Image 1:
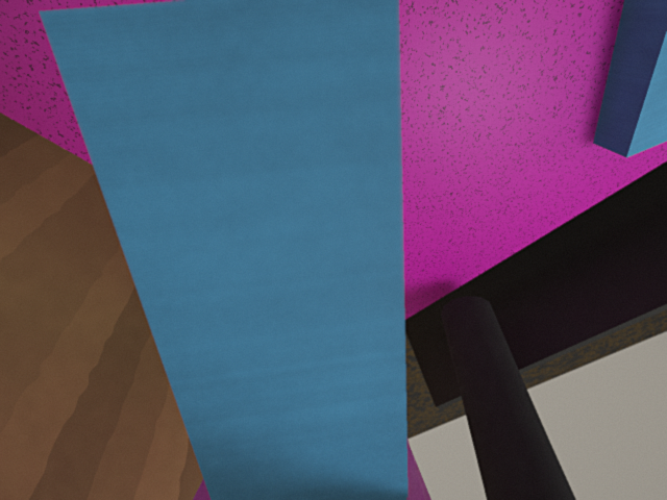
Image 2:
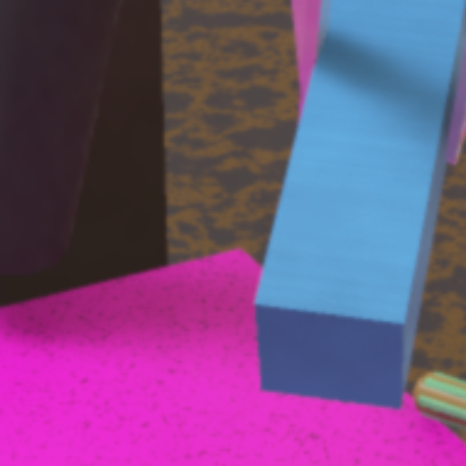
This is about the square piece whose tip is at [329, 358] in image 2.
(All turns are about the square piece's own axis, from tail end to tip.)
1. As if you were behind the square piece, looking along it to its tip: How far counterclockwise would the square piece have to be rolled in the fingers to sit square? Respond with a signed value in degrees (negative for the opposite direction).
4.8
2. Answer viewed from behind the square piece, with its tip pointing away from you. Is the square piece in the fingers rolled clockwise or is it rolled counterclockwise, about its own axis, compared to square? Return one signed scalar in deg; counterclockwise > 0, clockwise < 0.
-4.8
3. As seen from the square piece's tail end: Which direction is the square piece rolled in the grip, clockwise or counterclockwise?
clockwise
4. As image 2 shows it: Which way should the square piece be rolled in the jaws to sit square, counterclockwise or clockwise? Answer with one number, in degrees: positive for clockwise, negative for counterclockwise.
4.8
